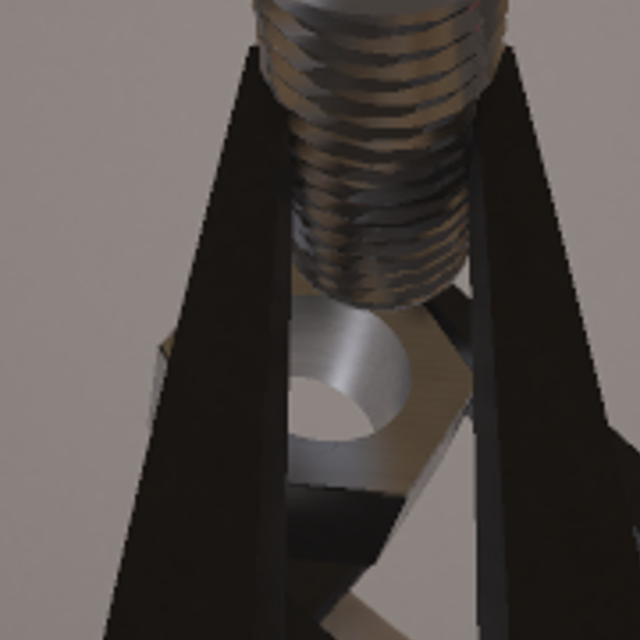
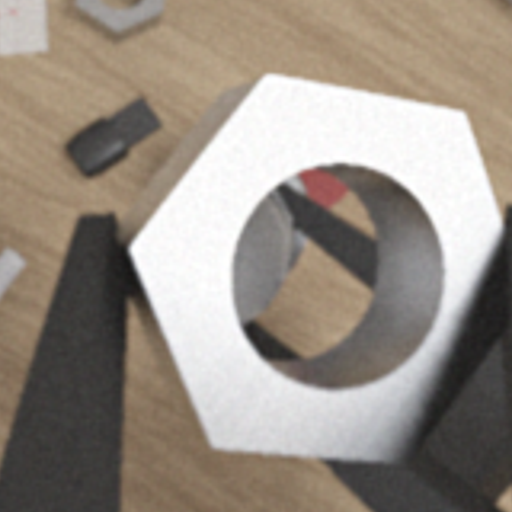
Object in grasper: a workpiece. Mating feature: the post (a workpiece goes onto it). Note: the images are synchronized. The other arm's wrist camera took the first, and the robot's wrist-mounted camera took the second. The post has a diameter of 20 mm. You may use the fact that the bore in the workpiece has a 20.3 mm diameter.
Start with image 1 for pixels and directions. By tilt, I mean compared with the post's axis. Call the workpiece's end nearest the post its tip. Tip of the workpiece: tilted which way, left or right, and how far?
13° to the right

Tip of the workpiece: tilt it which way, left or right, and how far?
13° to the left

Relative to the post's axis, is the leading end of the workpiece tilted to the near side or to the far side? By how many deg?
Far side, 12 degrees

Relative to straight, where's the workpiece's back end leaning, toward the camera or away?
It's leaning toward the camera.

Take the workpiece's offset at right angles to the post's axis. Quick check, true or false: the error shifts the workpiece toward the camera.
True
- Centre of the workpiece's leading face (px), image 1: (322, 364)
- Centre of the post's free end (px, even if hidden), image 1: (380, 228)
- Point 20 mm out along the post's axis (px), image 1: (380, 313)
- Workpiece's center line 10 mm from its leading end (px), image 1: (307, 413)
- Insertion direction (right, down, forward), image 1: [0.01, -0.57, -0.82]
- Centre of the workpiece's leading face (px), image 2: (285, 263)
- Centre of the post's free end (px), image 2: (208, 251)
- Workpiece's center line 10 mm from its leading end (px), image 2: (316, 270)
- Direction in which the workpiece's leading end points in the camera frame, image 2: [-0.31, -0.09, 0.94]
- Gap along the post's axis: 18.7 mm
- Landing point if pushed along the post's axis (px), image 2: (289, 247)
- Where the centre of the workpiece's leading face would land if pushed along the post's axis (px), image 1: (315, 291)
